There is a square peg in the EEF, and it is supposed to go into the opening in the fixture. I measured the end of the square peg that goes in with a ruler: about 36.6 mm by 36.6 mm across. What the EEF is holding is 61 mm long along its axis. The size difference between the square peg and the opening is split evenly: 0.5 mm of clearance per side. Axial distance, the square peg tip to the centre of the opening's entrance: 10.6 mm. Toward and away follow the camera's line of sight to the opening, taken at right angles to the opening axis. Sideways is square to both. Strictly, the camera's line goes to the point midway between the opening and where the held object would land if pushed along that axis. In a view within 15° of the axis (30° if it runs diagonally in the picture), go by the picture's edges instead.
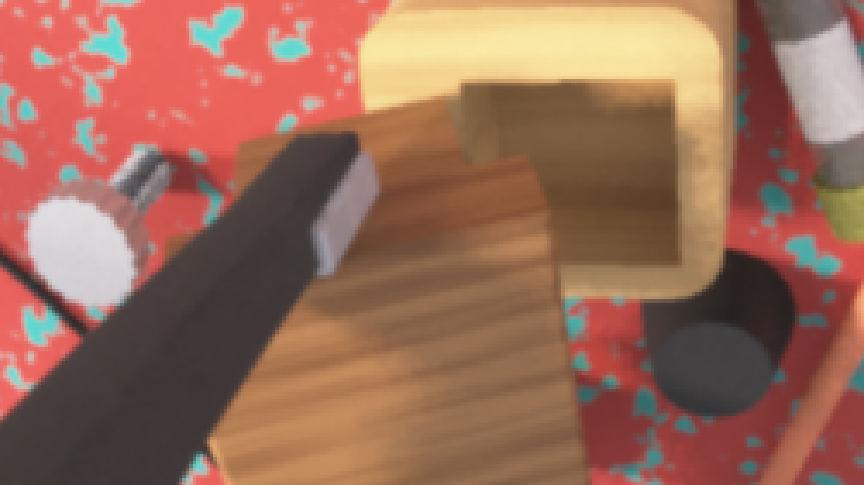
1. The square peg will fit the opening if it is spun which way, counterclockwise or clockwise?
clockwise
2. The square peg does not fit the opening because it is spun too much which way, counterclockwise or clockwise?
counterclockwise
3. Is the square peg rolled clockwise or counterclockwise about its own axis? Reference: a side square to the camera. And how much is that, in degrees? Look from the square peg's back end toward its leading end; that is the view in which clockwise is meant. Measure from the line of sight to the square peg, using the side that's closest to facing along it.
4.3° counterclockwise
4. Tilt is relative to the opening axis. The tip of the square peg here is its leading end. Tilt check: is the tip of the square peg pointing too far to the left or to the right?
left
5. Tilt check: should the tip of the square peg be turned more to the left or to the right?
right
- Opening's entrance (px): (573, 176)
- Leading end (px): (360, 210)
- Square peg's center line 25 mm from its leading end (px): (371, 283)
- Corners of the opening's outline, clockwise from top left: (459, 81), (675, 79), (681, 266), (483, 264)
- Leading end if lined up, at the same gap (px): (563, 206)
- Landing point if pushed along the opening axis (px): (378, 181)
